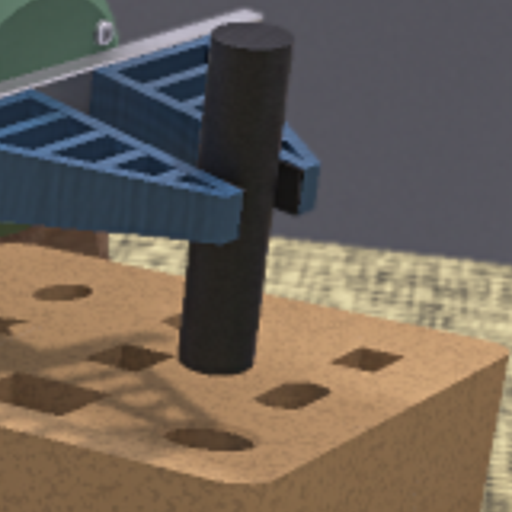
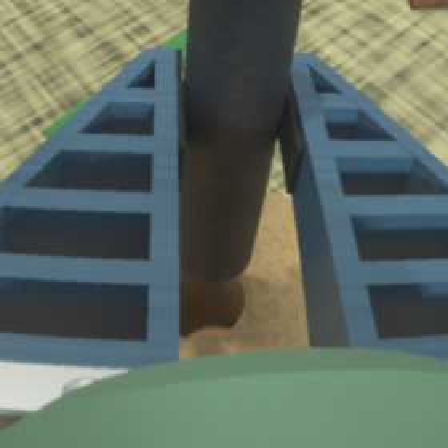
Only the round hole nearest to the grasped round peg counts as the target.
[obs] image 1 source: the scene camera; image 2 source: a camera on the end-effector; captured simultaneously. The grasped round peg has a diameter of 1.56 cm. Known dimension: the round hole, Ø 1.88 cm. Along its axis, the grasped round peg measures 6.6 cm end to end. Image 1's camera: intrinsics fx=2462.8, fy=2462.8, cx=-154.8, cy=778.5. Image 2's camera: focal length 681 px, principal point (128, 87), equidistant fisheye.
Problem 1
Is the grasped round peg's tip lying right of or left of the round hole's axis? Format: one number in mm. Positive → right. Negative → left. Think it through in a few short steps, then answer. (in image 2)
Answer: Tip at (211, 249), round hole at (200, 297)
Gap along the axis ≈ 17.0 mm
Pushed straight in, it lands at (216, 289)
Its miss has a component of 17.2 px right
Scale that way ≈ 4.72 px/mm
Offset = 17.2 / 4.72 = 3.6 mm
Answer: 3.6
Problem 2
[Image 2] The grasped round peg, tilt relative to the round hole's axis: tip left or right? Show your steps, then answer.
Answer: Tip at (211, 249)
50 mm back along its center line: (241, 36)
If it were straight, that would be at (186, 60)
The difference has a component of 59.4 px right
At about 7.17 px/mm, that's 59.4 / 7.17 = 8.3 mm
Its tail end leans asin(8.3 / 50) = 10° that way, so its tip points left
Answer: left
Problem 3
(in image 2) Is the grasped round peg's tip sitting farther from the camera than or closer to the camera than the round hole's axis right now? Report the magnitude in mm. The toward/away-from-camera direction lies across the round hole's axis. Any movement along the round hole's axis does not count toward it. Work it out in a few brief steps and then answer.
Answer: Image 2: tip at (211, 249), round hole at (200, 297)
Image 1: tip at (215, 359), round hole at (209, 435)
Let g be the gap along the axis, d the offset away from image 2's camera, and s the offset to the right in image 2
s ≈ 3.6 mm
In image 2 it looks 8.7 mm out along the axis: 0.45 g + 0.89 d - 0.02 s = 8.7
In image 1 it looks 15.3 mm out along the axis: 0.96 g - 0.15 d - 0.23 s = 15.3
Solving: g = 17.0 mm, d = 1.3 mm
Answer: 1.3 mm farther
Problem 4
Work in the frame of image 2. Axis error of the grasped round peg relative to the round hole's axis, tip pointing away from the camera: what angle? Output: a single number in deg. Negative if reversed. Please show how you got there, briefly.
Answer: If it were straight, the grasped round peg would be seen about 31° from end-on
It's seen about 37° from end-on
Its tail end leans 37 - 31 = 6° farther from the camera, so its tip points closer to the camera
Answer: -6
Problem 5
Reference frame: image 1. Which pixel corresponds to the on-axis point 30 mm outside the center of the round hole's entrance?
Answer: (229, 291)
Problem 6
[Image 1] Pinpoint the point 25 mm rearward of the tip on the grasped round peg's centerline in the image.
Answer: (229, 242)
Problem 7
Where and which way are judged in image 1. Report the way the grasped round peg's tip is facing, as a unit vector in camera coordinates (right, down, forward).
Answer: [-0.02, 0.82, 0.58]
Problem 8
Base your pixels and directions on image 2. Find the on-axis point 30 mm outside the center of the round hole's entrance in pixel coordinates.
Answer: (187, 221)
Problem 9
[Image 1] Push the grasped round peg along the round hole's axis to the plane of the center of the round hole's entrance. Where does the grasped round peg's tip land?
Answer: (204, 440)
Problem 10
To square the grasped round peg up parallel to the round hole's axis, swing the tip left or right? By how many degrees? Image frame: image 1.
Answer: 1 deg left
